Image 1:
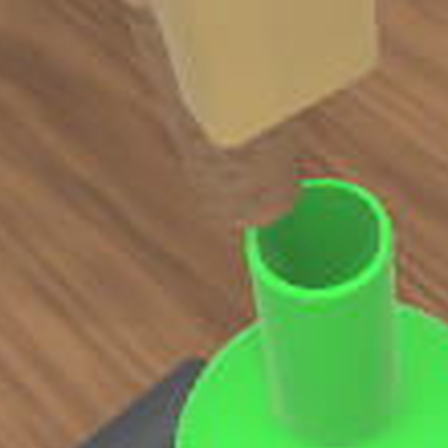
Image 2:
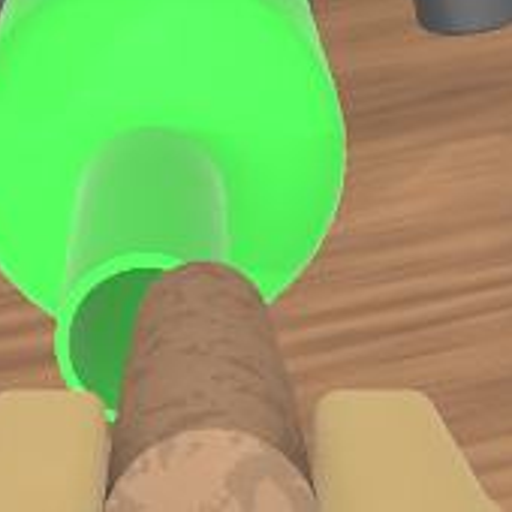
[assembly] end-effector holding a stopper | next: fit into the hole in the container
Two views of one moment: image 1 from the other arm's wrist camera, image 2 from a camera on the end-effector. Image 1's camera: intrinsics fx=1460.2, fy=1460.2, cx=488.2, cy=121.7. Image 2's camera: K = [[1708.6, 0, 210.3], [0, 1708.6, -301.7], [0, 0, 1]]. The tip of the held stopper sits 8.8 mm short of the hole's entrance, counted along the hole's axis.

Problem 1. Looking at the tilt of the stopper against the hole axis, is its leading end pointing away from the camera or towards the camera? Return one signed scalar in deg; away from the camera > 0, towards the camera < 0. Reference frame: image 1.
1

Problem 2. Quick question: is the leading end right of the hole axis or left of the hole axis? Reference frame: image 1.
left

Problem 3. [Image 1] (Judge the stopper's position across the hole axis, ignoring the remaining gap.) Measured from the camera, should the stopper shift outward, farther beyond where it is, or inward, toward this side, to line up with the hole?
Inward

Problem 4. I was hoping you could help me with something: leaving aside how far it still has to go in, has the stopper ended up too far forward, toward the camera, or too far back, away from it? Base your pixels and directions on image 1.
back
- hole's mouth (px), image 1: (319, 235)
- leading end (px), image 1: (250, 184)
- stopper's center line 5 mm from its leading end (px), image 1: (244, 160)
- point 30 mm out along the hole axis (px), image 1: (301, 82)
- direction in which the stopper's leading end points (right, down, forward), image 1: [0.01, 0.60, 0.80]
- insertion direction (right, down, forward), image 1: [-0.02, 0.62, 0.78]
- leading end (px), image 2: (202, 327)
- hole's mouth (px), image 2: (145, 342)
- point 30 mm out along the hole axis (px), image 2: (138, 499)
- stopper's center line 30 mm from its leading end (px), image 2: (208, 474)
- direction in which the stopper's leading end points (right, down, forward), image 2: [-0.02, -0.02, 1.00]
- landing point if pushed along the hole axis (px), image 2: (201, 289)
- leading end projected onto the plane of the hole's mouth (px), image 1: (257, 225)
